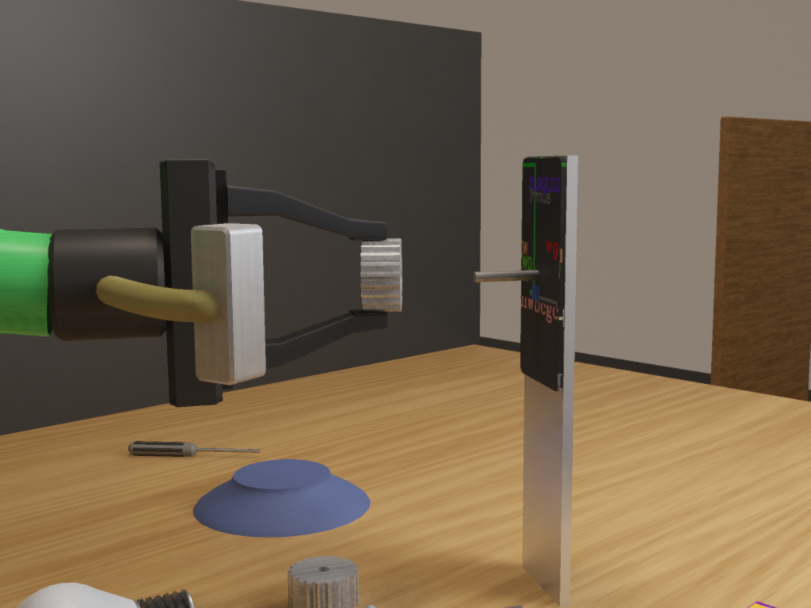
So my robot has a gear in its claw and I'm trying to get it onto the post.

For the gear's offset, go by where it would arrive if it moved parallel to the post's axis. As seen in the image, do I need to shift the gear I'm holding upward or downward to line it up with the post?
downward

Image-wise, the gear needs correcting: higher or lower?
Lower

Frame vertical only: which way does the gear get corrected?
Toward the bottom

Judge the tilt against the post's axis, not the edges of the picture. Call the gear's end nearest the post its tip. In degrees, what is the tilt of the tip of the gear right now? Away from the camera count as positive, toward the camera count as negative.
-16°

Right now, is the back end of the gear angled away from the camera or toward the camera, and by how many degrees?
Away from the camera, 16 degrees

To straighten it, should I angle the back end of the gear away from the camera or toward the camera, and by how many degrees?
Toward the camera, 16 degrees
